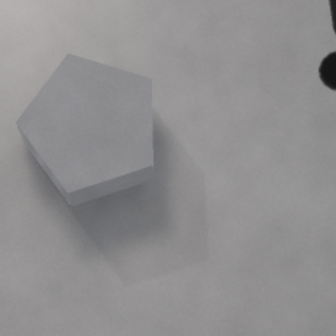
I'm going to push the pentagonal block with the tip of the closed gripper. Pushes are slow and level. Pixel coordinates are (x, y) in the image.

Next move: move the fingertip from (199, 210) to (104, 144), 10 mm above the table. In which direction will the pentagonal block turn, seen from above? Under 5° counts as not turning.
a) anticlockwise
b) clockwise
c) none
c
